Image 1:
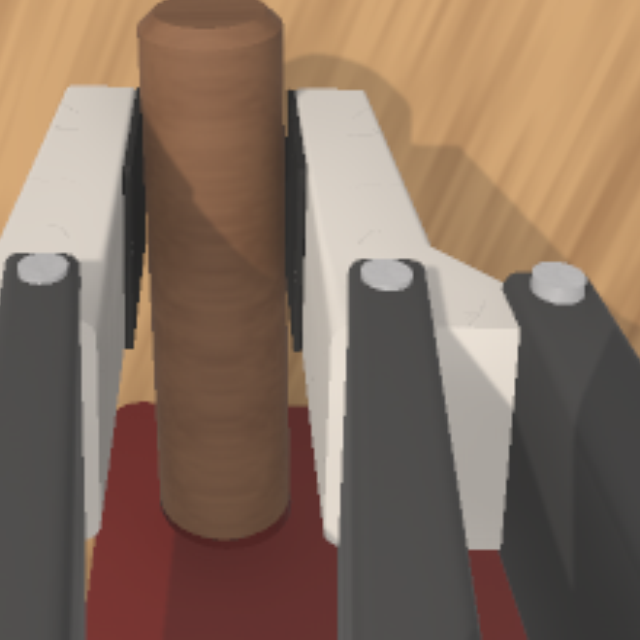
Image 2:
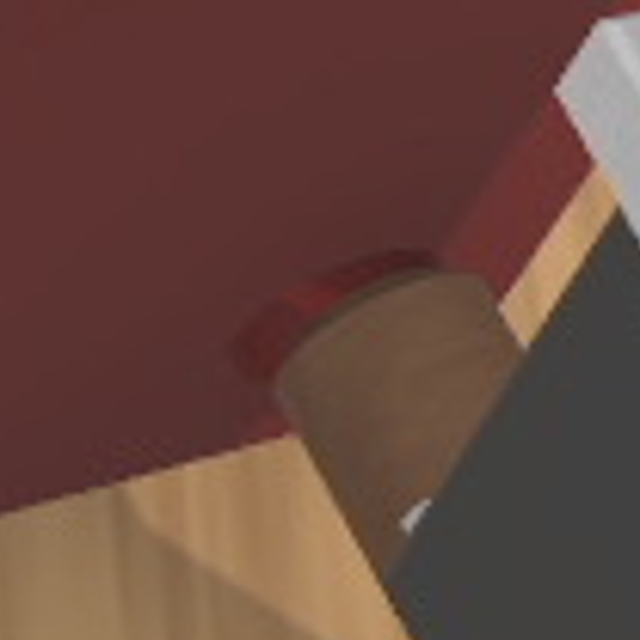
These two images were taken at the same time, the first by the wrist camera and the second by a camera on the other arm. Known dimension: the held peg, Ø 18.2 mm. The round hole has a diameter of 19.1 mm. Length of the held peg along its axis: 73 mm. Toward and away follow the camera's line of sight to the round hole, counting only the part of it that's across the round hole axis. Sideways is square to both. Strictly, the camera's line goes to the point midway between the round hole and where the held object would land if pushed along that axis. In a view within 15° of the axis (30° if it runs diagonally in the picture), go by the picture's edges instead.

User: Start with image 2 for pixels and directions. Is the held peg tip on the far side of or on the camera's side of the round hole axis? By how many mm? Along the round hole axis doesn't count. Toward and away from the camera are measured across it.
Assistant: camera's side, 3.5 mm
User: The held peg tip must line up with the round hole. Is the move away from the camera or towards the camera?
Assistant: away
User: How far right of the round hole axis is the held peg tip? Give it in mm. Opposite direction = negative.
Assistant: 2.2
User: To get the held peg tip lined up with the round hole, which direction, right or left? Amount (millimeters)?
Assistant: left, 2.2 mm
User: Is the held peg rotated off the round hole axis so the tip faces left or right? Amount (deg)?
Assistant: left, 1.9°
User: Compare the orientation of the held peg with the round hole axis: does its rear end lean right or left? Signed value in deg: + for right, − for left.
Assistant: 1.9
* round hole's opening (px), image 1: (225, 499)
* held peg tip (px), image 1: (224, 502)
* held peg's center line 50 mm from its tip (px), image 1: (214, 180)
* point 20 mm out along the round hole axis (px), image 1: (227, 380)
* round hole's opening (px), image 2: (334, 316)
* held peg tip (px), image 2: (368, 320)
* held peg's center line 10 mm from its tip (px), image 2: (426, 423)
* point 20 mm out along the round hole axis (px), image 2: (441, 524)
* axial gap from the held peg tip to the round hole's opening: 3.0 mm
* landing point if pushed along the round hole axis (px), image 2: (352, 290)
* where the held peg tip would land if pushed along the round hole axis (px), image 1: (224, 520)
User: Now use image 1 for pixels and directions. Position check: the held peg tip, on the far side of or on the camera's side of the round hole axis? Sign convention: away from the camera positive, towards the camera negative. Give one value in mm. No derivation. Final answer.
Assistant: -4.1
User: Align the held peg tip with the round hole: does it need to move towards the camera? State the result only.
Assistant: no
